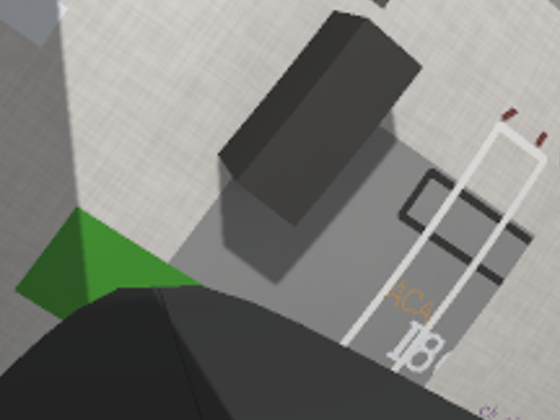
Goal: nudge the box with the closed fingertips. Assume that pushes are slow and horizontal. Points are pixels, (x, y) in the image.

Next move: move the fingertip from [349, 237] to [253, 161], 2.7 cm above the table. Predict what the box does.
It slides, and turns clockwise by about 40° (seen from above).
